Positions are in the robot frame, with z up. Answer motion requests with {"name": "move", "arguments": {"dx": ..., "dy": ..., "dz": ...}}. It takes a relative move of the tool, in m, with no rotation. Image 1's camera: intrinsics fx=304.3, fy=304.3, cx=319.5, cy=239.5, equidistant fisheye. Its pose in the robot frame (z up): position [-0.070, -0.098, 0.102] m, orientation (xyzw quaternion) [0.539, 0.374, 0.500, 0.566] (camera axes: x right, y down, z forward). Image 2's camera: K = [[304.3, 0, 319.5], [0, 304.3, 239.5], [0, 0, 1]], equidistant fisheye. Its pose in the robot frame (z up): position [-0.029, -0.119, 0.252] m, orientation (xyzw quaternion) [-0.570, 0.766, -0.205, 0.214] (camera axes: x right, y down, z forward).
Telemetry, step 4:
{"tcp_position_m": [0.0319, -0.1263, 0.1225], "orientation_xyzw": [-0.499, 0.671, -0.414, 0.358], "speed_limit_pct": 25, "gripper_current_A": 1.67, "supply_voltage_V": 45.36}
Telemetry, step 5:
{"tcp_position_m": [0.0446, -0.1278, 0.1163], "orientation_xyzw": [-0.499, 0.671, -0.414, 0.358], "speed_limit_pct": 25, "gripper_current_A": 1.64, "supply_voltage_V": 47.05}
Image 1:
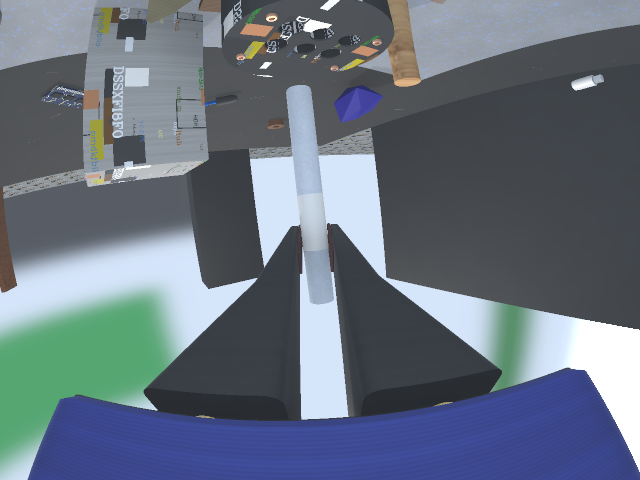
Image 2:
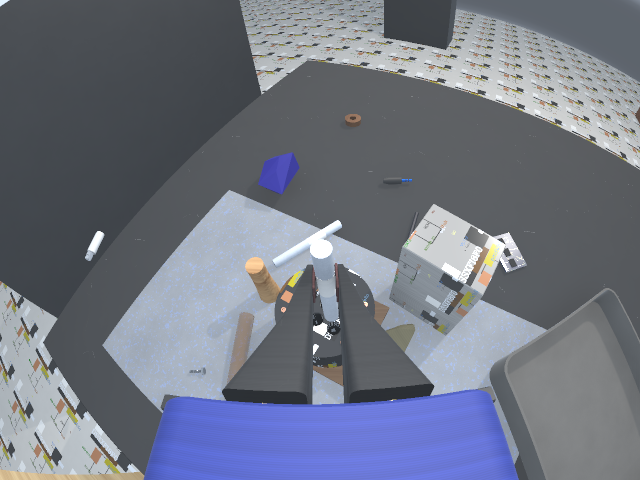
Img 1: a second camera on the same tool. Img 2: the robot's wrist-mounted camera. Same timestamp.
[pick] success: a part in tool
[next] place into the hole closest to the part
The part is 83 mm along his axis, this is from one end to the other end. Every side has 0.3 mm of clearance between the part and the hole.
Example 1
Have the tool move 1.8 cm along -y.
{"name": "move", "arguments": {"dx": 0.0000, "dy": -0.0180, "dz": 0.0000}}

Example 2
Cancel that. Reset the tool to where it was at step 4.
{"name": "move", "arguments": {"dx": -0.0127, "dy": 0.0015, "dz": 0.0062}}
